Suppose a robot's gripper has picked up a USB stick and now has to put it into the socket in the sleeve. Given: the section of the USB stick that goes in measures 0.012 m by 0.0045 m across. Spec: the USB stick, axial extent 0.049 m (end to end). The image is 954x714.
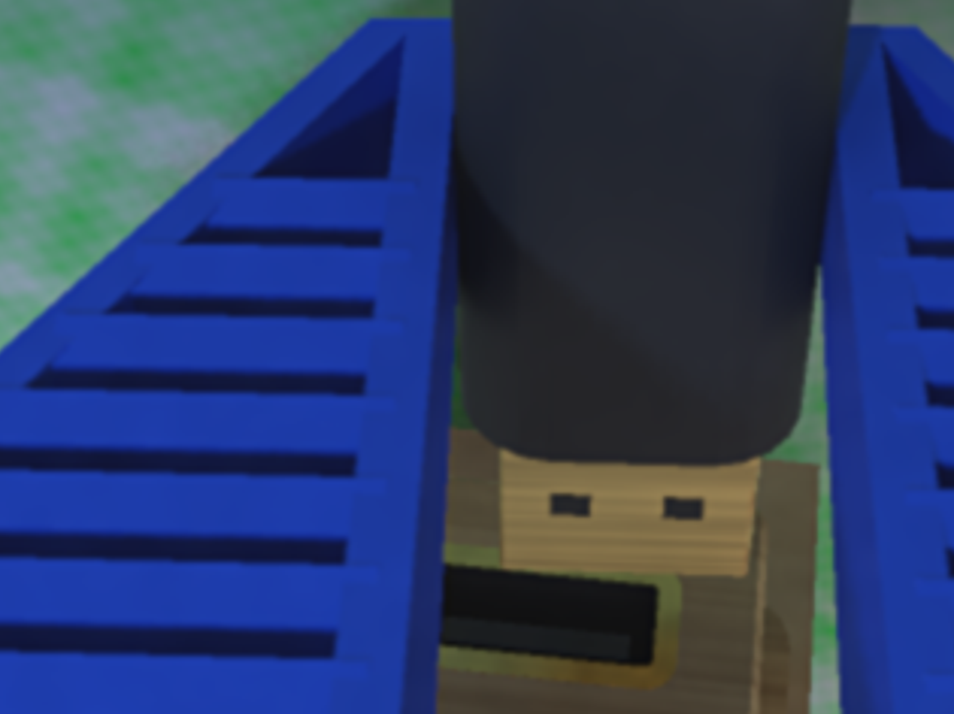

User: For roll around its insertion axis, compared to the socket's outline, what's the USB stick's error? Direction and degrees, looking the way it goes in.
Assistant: Counterclockwise 5°
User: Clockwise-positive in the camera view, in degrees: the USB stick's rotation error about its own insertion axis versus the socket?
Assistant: -5°
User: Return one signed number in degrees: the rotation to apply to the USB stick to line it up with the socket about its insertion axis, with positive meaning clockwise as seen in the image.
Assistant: 5
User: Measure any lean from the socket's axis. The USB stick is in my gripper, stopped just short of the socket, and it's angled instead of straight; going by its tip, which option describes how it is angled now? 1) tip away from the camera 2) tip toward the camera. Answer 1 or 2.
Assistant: 2
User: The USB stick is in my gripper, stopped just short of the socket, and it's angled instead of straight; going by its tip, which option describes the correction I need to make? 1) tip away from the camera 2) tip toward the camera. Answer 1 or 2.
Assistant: 1
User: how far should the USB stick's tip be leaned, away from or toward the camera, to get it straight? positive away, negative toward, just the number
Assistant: +3°
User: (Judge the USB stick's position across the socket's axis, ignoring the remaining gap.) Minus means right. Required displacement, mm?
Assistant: 4.2 mm
